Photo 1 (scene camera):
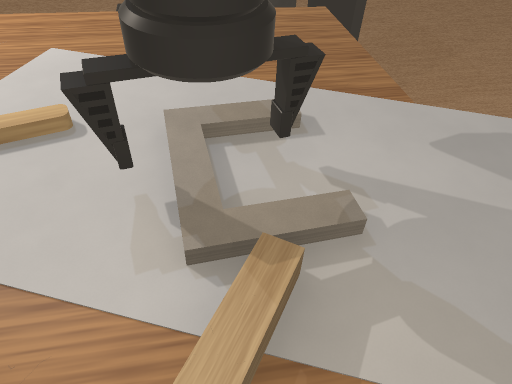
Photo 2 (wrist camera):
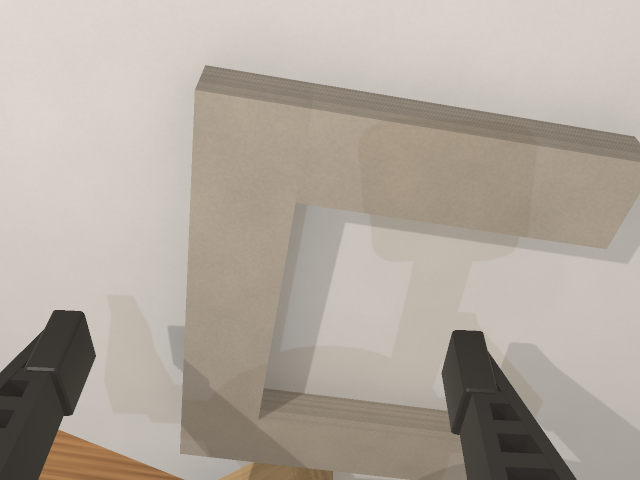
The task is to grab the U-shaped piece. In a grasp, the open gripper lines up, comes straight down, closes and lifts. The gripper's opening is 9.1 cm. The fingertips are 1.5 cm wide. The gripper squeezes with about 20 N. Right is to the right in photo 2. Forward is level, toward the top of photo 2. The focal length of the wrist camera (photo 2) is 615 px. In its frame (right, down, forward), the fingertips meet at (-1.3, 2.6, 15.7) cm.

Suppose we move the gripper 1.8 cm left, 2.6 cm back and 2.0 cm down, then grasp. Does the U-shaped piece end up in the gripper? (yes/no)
yes

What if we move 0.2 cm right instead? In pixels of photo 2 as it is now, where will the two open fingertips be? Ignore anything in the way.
(100, 334) and (455, 352)

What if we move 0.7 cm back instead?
(97, 353) and (442, 370)

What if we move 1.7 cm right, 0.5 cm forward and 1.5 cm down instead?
(167, 281) and (504, 298)
